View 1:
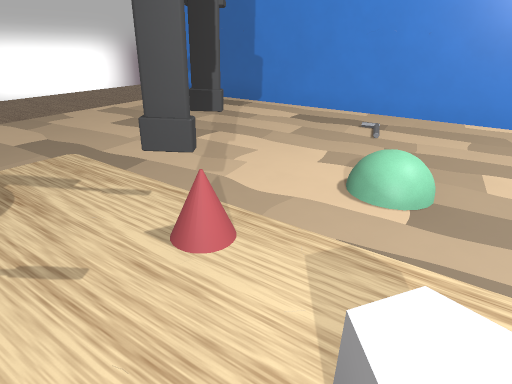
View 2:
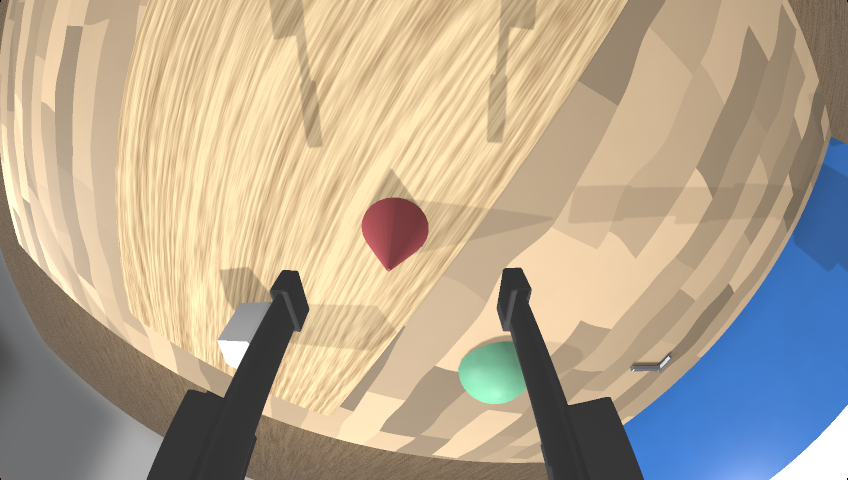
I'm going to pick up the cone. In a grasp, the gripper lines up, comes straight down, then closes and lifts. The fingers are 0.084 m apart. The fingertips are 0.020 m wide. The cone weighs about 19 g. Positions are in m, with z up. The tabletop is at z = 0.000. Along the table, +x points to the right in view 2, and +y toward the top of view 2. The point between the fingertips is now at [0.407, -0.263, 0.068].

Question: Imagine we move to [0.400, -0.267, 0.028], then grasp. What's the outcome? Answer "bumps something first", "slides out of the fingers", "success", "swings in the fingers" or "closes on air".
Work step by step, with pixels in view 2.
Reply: Open fingertips: [315, 251] and [468, 249]
Their height above the table: 0.028 m
Way in: clear.
The fingers overlap it by 0.016 m from their tips.
Width at the pads: 0.015 m
Once gripped, the pads press on it about 25° from head-on.
Weight: about 19 g
Center of mass: [393, 238], 0.000 m horizontally from the middle of where it's gripped
The pads can hold that.
Answer: success

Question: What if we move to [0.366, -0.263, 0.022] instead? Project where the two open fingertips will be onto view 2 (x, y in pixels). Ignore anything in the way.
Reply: [266, 240] and [406, 238]

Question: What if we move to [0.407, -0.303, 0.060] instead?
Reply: [326, 339] and [484, 339]

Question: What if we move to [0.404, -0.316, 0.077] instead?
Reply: [319, 378] and [479, 379]

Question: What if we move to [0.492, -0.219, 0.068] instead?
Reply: [516, 192] and [679, 200]

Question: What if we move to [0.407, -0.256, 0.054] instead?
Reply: [310, 258] and [494, 256]

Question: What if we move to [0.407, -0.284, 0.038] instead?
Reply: [328, 286] and [482, 285]

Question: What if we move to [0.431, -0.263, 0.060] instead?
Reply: [359, 282] and [544, 277]

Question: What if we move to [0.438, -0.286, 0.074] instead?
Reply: [377, 339] and [556, 331]
